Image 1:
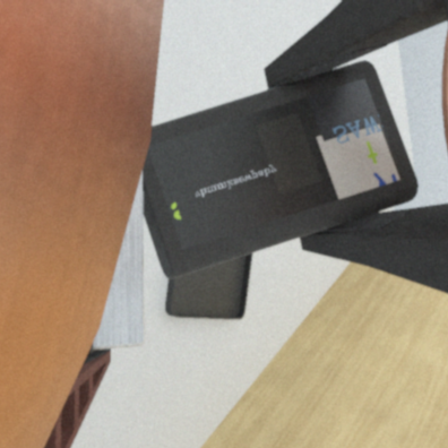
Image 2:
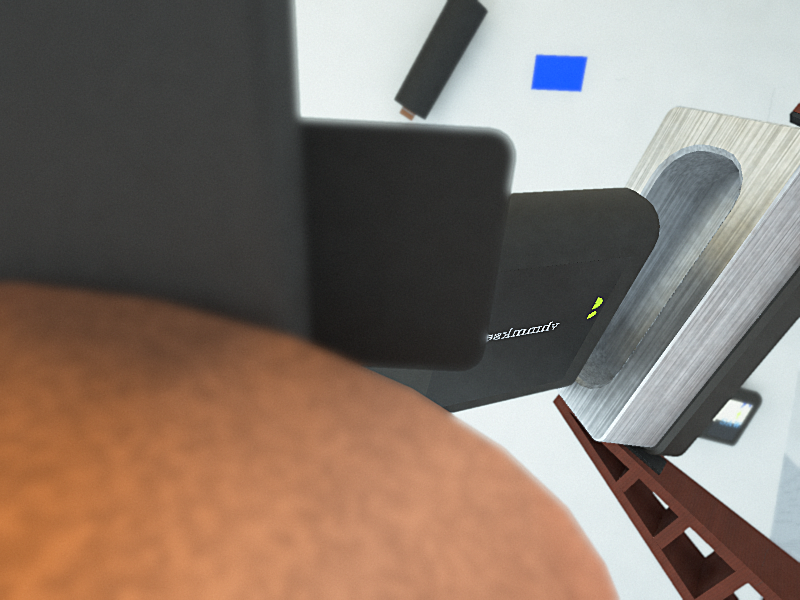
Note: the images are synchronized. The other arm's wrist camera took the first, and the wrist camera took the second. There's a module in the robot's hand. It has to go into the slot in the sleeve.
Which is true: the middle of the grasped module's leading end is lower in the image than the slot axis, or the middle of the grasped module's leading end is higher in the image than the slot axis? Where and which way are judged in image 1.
Higher

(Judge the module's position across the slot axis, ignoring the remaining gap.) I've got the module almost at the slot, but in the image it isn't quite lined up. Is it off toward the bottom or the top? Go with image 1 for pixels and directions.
top

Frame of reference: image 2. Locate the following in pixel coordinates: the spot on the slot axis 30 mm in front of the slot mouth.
(517, 239)

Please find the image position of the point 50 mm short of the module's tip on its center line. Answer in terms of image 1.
(289, 162)

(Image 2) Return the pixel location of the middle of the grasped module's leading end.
(588, 298)

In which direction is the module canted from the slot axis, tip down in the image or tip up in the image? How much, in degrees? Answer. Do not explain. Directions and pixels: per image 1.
Down, 17°

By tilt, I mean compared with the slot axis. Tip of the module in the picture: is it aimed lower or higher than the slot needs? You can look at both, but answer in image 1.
lower

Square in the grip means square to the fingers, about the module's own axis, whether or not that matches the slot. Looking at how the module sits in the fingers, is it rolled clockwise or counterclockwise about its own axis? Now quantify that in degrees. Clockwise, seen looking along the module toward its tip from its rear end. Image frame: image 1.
Clockwise, 14°

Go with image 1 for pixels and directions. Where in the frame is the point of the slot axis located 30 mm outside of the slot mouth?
(211, 231)

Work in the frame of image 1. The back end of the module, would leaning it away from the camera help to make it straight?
Yes

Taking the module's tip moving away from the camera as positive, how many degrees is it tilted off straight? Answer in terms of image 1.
8°

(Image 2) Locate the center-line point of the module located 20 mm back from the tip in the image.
(509, 310)

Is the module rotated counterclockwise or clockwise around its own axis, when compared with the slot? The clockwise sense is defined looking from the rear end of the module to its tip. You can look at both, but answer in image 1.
Clockwise

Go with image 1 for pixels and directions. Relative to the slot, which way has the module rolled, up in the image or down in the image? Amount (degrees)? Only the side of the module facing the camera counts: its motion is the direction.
Up, 10°

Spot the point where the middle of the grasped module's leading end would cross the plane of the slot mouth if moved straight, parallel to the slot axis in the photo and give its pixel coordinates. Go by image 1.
(125, 208)

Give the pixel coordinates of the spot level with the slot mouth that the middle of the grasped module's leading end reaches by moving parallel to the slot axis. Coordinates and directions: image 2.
(612, 304)

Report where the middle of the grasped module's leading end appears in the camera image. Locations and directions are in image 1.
(145, 208)

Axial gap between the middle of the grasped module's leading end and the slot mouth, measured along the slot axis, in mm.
6.8 mm

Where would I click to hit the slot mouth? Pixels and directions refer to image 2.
(634, 274)

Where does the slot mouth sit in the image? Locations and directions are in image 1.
(126, 233)

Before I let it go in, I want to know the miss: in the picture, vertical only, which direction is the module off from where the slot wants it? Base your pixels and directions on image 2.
Down

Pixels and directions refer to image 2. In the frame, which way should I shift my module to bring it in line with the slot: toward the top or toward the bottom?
top
